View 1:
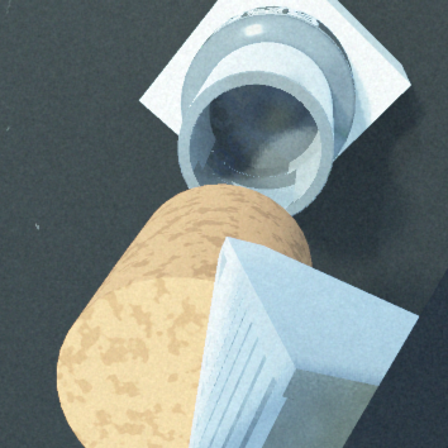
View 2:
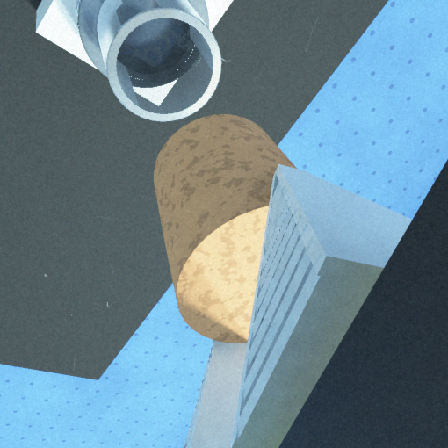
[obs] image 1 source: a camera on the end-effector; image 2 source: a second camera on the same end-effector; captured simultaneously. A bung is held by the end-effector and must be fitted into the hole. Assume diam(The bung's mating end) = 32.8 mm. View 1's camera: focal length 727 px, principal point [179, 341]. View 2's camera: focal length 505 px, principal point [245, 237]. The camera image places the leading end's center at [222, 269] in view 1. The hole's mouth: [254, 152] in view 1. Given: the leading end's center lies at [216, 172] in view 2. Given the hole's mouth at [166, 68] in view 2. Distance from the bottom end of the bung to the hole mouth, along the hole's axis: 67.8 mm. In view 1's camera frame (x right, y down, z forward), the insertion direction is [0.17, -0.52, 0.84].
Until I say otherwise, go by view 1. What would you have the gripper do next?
It's lined up and straight, so guide it straight in.
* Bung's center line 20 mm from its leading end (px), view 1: [206, 326]
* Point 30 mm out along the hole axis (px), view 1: [243, 194]
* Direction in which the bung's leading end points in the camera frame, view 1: [0.17, -0.52, 0.84]
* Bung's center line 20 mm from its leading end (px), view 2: [239, 221]
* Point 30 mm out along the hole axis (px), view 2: [184, 106]
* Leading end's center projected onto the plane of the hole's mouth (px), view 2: [166, 69]
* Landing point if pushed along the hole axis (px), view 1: [253, 152]
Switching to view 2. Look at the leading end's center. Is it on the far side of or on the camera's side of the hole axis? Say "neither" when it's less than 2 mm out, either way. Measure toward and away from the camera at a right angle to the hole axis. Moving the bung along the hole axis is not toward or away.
neither
